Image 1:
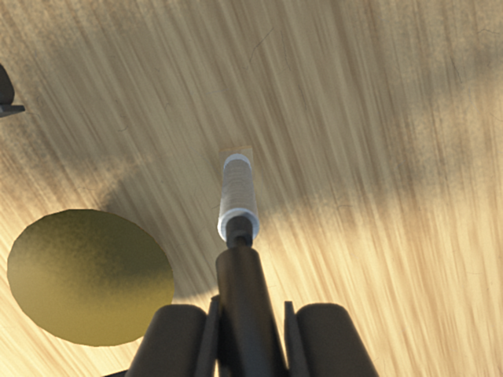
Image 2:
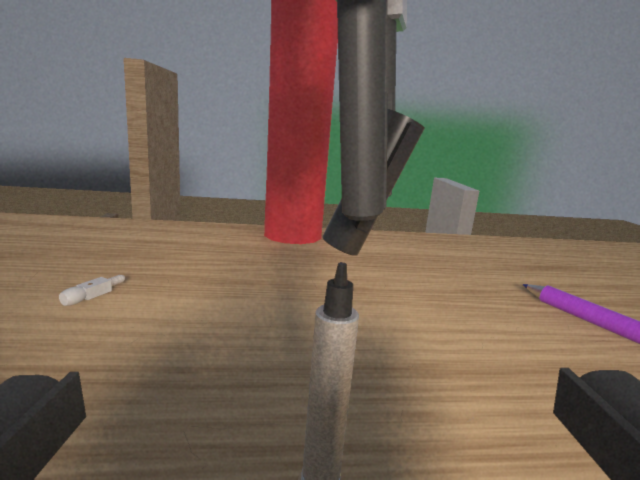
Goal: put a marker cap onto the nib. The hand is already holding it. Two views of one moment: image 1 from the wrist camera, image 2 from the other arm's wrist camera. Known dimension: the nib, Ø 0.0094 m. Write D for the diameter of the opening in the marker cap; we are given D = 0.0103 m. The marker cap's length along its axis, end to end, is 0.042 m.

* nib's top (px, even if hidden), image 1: (239, 253)
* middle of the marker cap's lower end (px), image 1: (237, 260)
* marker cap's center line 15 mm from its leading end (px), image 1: (246, 309)
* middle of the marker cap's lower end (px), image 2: (339, 246)
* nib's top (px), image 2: (342, 263)
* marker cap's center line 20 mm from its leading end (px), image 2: (369, 187)
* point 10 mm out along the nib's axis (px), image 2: (345, 233)
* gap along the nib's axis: 5.9 mm
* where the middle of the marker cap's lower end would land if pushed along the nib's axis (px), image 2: (338, 263)
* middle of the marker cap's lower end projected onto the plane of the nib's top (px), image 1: (237, 249)
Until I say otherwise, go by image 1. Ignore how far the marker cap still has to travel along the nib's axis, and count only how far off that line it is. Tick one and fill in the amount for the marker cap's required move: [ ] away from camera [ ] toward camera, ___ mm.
Away from camera, 1.2 mm
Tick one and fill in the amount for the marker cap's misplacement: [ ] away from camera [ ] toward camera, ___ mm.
Toward camera, 1.2 mm
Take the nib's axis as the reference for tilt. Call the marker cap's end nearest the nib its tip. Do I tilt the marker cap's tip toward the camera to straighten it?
No.
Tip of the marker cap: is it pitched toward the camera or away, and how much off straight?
Toward, 20°
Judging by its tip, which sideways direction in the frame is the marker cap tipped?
Left
